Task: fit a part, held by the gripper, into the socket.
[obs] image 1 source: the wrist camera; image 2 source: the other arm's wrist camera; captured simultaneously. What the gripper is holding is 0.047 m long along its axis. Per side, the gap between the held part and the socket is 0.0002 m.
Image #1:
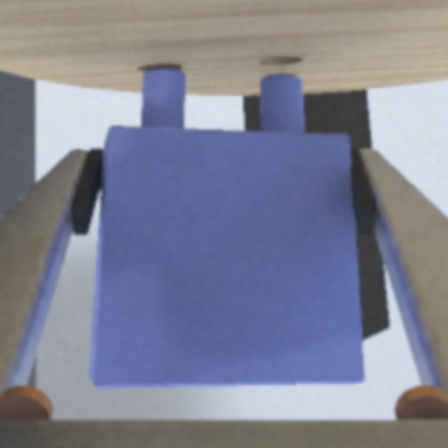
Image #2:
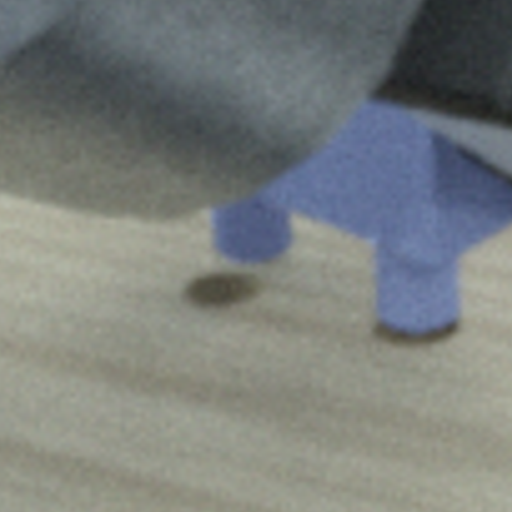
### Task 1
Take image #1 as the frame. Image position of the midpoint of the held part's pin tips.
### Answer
(223, 75)
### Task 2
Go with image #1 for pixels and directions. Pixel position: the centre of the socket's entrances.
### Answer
(220, 64)
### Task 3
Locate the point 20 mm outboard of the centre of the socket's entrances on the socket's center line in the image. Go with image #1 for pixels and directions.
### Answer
(227, 188)
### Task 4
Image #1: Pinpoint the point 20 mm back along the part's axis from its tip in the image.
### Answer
(223, 195)
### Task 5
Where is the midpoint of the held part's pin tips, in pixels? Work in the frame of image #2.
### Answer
(334, 280)
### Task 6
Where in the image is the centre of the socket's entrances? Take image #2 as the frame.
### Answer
(317, 307)
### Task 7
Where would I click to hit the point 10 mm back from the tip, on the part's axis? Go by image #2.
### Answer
(327, 182)
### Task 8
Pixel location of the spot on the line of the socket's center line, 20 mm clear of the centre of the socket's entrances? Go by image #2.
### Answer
(300, 96)
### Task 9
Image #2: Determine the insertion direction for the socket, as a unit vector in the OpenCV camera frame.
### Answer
[0.04, 0.90, 0.44]
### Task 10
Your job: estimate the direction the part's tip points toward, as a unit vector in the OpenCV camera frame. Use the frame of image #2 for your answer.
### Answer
[0.02, 0.85, 0.53]
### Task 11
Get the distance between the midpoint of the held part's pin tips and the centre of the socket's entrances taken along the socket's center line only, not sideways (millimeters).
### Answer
1.2
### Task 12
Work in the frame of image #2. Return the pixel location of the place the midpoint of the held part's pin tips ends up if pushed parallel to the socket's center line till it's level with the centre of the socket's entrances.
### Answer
(335, 291)
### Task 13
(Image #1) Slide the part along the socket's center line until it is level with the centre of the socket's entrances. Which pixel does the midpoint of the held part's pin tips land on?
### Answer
(223, 68)
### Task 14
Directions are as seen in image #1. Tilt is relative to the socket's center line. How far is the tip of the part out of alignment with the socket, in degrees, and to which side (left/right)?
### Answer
3 degrees, right
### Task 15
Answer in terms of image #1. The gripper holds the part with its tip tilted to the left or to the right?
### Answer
The tip is tilted to the right.
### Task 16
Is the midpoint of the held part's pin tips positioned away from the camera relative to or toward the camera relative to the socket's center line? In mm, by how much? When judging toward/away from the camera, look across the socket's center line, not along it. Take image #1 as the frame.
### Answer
3.7 mm away
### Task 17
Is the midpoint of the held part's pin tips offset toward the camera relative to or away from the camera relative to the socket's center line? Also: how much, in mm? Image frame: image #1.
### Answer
3.7 mm away
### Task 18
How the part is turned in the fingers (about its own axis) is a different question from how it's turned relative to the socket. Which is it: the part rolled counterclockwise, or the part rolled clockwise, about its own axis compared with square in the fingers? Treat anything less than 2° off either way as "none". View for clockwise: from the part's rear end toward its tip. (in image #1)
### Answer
clockwise
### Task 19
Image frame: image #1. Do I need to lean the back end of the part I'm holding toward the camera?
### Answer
No.
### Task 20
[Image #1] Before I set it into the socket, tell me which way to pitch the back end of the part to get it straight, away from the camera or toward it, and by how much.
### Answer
Away from the camera by 5°
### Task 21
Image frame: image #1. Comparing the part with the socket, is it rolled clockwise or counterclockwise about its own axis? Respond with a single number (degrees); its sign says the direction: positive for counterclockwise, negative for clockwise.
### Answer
-11
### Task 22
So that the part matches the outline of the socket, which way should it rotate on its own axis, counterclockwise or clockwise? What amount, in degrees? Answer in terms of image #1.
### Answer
11° counterclockwise
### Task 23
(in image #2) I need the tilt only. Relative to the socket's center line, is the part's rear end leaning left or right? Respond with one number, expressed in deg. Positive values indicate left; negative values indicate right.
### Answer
0
